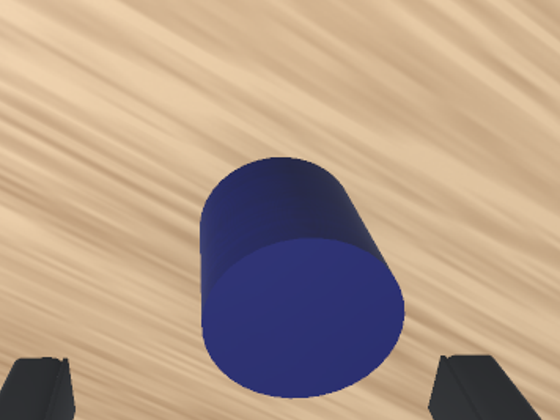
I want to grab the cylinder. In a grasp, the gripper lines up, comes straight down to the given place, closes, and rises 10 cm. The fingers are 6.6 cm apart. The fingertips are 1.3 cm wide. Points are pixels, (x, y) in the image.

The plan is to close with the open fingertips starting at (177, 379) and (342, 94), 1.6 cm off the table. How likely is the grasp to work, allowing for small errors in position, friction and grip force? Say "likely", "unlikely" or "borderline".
likely
